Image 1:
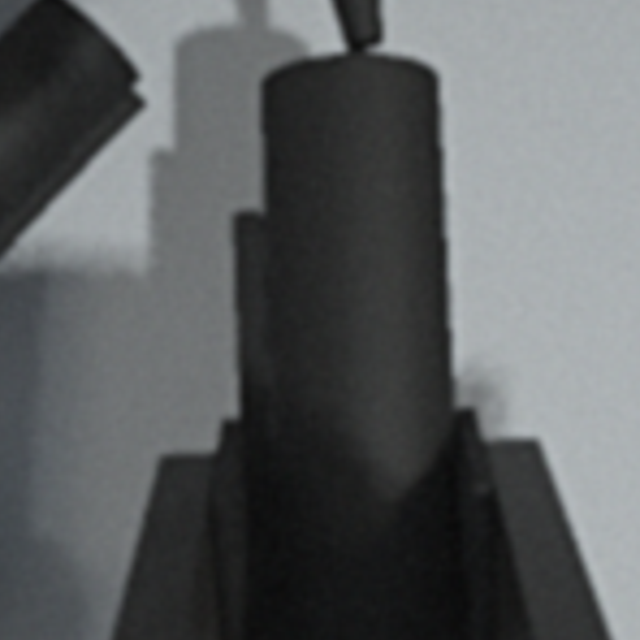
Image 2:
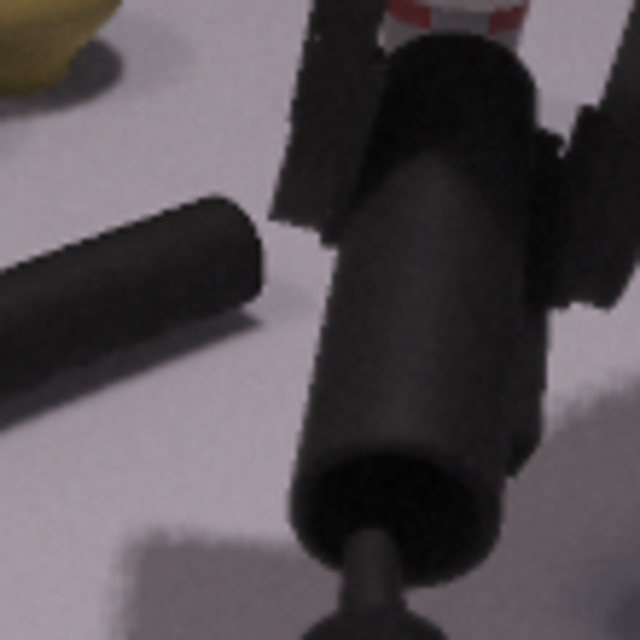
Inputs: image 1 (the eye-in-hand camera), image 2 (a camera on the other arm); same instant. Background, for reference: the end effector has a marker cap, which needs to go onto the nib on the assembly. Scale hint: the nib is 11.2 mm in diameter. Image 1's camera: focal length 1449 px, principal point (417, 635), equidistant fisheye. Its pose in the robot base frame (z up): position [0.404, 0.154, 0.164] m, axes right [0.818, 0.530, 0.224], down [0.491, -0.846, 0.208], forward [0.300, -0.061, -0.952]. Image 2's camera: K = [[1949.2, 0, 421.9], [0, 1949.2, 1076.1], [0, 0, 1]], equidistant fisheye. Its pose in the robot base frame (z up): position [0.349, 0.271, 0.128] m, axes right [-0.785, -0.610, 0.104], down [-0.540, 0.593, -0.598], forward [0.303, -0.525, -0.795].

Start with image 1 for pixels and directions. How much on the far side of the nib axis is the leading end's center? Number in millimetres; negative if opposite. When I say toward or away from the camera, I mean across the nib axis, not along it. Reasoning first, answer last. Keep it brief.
Image 1: leading end at (349, 79), nib at (364, 45)
Image 2: leading end at (393, 519), nib at (370, 546)
Let g be the gap along the axis, d the offset away from image 1's camera, and s the offset to the right in image 1
s ≈ -1.7 mm
In image 1 it looks 2.6 mm out along the axis: 0.95 g + 0.32 d = 2.6
In image 2 it looks 1.8 mm out along the axis: 0.73 g - 0.64 d + 0.22 s = 1.8
Solving: g = 2.8 mm, d = -0.2 mm
So: -0.2
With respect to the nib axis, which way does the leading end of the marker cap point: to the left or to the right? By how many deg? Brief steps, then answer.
Leading end at (349, 79)
30 mm back along its center line: (364, 444)
If it were straight, that would be at (412, 439)
The difference has a component of 48.1 px to the left
At about 12.7 px/mm, that's 48.1 / 12.7 = 3.8 mm
Its back end leans asin(3.8 / 30) = 7° that way, so its leading end points to the right
So: 7 deg right
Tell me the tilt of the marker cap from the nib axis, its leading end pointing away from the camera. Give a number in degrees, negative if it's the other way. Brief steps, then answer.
If it were straight, the marker cap would be seen about 72° from end-on
It's seen about 72° from end-on
Its back end leans 72 - 72 = 0°
So: 0
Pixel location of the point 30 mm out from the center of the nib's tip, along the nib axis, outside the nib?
(427, 401)
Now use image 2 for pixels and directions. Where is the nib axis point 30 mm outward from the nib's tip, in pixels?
(363, 266)
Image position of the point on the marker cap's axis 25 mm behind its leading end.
(425, 295)
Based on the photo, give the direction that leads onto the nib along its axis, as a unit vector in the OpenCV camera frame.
[0.03, 0.89, -0.46]
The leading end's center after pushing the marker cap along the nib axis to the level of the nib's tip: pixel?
(394, 549)
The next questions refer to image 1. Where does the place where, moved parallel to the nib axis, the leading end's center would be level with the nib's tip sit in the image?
(344, 47)
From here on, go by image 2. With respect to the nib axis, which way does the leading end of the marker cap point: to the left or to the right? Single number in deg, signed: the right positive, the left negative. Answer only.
-7
